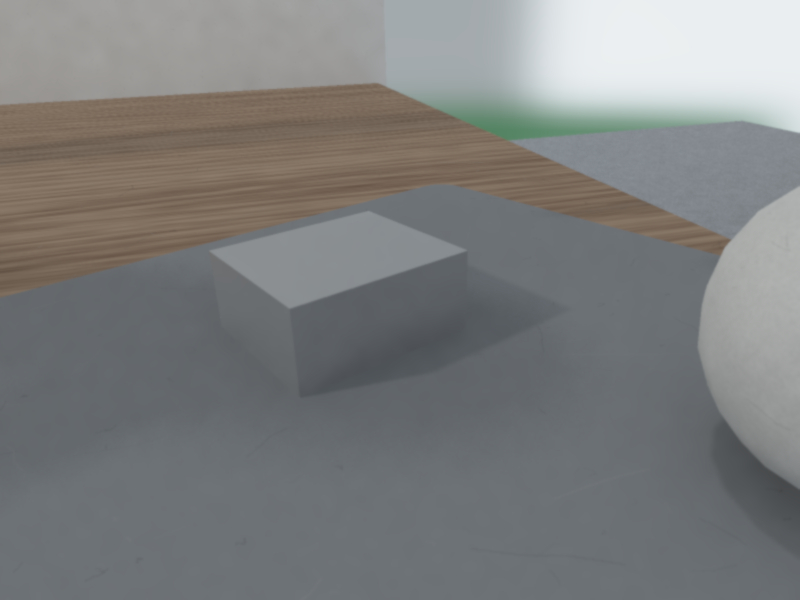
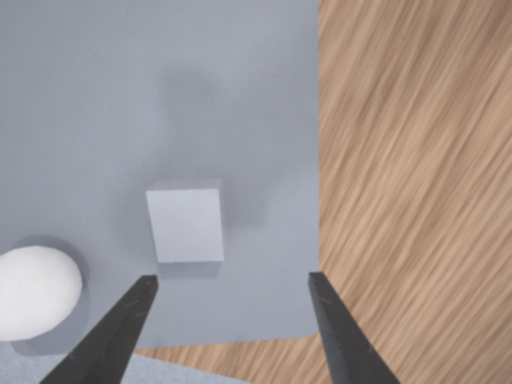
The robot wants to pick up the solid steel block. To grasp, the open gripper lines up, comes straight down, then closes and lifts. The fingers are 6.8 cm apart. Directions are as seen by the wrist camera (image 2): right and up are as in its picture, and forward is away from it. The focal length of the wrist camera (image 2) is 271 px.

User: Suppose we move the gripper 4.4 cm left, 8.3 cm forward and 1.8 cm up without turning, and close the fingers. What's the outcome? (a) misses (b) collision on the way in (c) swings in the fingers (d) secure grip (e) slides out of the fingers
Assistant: d

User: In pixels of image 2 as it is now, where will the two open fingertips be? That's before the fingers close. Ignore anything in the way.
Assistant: (139, 221) and (229, 219)

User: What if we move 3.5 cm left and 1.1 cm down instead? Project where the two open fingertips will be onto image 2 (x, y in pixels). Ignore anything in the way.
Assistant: (79, 305) and (230, 302)

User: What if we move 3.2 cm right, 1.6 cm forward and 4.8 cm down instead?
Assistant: (232, 364) and (364, 361)
